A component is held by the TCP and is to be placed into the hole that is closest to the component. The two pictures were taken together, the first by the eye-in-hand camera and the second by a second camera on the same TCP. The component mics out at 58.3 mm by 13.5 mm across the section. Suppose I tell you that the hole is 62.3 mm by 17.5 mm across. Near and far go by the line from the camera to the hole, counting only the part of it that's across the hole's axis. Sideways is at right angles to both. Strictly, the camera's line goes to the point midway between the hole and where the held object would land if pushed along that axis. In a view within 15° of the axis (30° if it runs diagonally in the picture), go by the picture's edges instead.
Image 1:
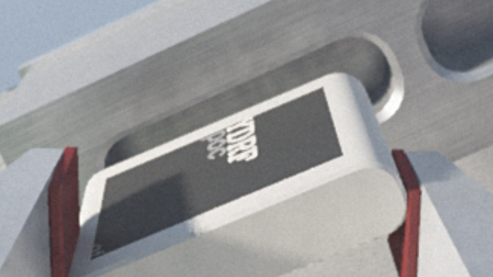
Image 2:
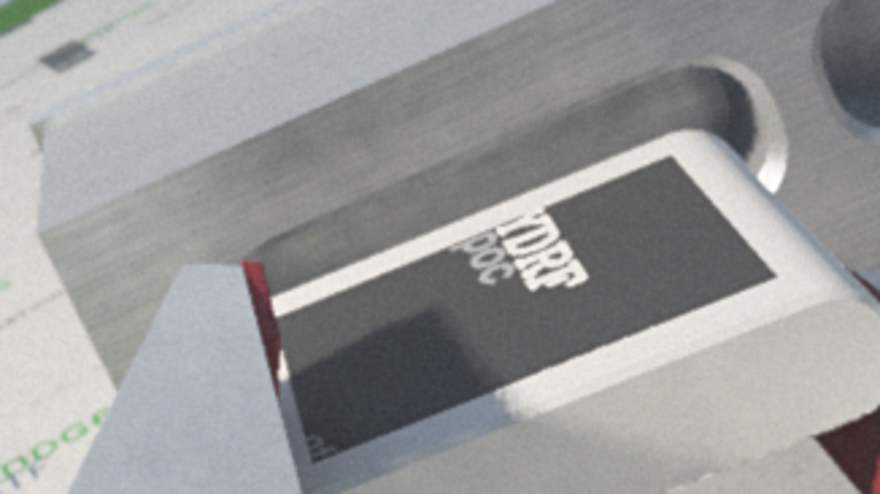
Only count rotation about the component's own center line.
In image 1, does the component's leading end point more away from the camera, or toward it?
Away
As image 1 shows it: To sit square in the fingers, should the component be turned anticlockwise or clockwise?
Clockwise
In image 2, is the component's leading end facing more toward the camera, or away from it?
Away
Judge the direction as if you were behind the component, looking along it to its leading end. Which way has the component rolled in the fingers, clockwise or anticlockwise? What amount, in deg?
Anticlockwise, 24 deg
